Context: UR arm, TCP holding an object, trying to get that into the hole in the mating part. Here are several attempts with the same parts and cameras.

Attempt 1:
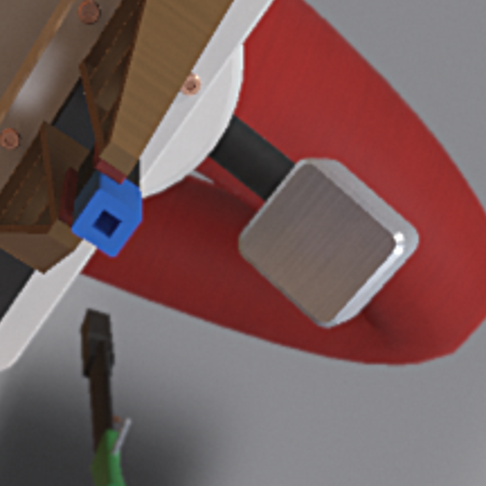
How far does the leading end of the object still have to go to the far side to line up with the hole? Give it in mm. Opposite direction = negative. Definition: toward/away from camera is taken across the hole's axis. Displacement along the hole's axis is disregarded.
0

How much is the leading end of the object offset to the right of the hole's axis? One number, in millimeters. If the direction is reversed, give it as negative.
-1
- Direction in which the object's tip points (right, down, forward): [-0.04, -0.52, 0.85]
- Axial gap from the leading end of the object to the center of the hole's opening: 39 mm

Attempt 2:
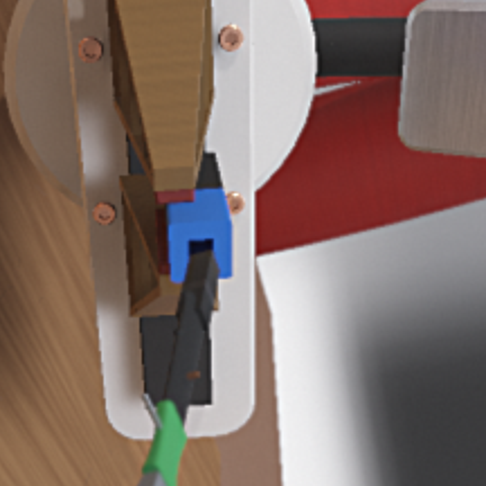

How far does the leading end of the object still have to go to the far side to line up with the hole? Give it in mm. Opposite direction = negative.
+3

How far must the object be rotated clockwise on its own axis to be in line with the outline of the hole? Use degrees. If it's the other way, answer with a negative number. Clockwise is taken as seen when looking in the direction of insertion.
+17.9
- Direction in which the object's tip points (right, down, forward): [0.18, -0.63, 0.76]
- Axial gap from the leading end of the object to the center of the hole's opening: 12 mm

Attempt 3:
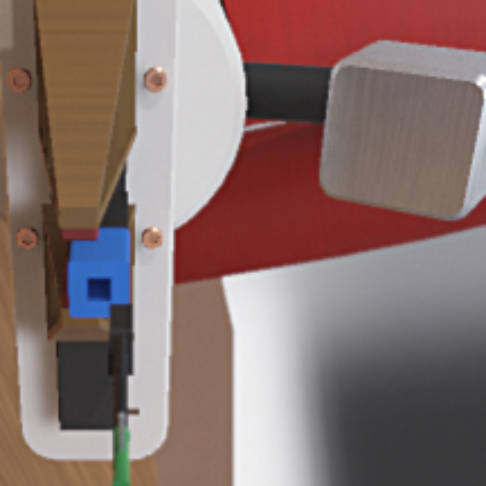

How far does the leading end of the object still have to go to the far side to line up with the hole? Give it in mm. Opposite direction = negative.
+2

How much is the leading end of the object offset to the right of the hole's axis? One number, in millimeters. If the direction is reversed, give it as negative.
+4

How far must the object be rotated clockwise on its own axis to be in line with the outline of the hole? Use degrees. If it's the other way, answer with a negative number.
0.0
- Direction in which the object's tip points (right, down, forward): [0.02, -0.53, 0.85]
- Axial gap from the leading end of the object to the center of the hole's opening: 12 mm

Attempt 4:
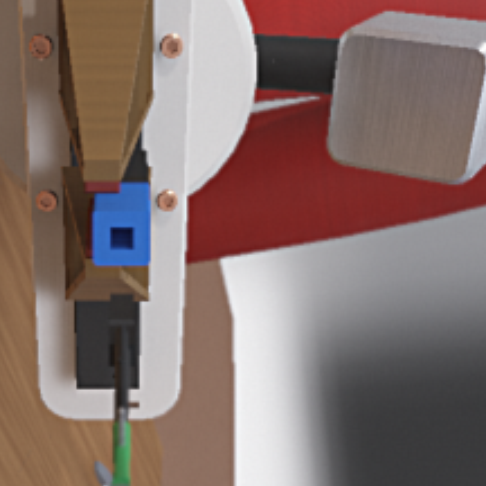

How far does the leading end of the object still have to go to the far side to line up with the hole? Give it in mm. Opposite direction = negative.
0

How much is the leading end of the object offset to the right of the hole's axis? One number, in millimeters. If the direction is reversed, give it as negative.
0

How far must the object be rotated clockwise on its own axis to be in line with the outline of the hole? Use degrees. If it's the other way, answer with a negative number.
0.0
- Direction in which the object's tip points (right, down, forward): [0.02, -0.55, 0.83]
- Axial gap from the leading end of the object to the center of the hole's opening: 25 mm

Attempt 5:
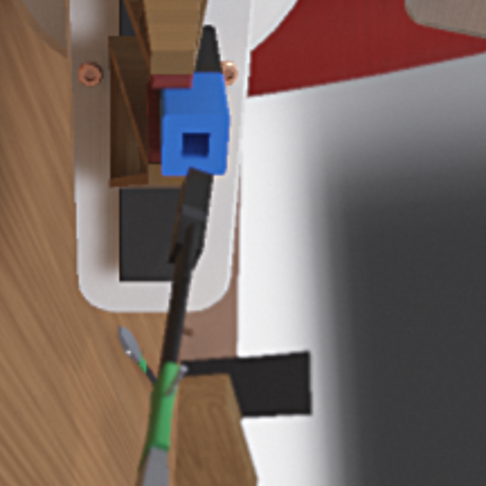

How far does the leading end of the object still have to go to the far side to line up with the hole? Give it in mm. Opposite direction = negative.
+3

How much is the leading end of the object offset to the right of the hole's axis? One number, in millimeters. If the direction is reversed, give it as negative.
0

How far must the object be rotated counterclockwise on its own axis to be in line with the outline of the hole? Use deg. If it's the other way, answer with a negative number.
+16.9
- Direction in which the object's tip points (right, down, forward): [0.15, -0.76, 0.63]
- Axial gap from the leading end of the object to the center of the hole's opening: 15 mm

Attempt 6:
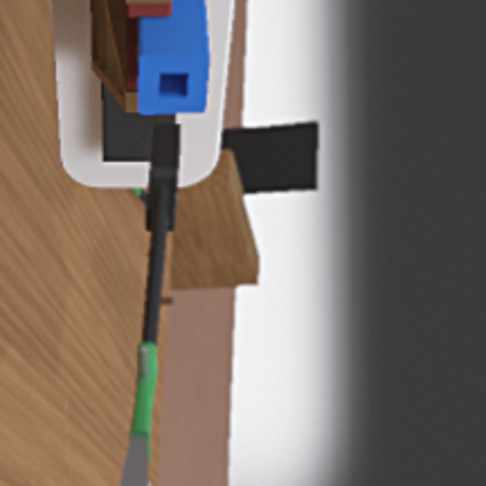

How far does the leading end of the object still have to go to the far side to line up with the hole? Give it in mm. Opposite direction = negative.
+3

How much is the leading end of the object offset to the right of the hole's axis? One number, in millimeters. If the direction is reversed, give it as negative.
-1

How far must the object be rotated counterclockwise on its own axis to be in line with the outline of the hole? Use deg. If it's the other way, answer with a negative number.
-2.4
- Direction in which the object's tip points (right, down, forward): [0.09, -0.83, 0.55]
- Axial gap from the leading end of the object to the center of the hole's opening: 14 mm
